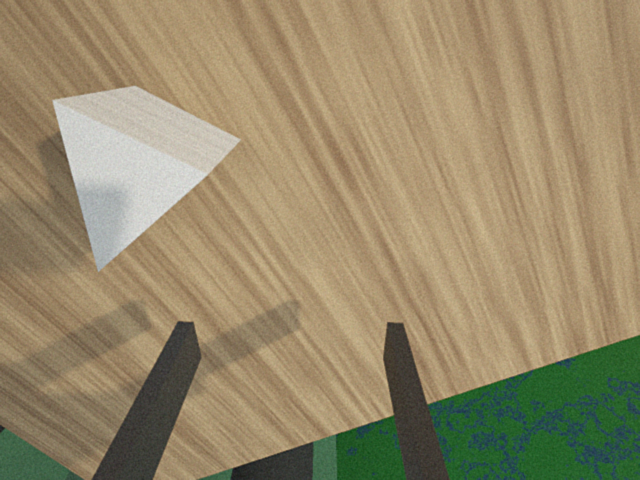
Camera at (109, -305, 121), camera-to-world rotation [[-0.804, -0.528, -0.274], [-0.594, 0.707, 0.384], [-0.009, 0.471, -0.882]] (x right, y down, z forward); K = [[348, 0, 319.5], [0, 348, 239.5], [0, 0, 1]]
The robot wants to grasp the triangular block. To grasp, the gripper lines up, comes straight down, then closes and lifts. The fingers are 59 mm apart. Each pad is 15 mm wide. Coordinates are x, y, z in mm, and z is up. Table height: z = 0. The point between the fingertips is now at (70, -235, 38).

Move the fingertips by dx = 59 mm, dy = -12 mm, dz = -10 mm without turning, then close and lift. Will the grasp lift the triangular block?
Yes.

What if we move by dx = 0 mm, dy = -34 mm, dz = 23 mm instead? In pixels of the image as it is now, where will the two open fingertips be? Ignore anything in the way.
(237, 320) and (504, 322)

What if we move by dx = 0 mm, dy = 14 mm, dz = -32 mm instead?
(207, 302) and (349, 302)
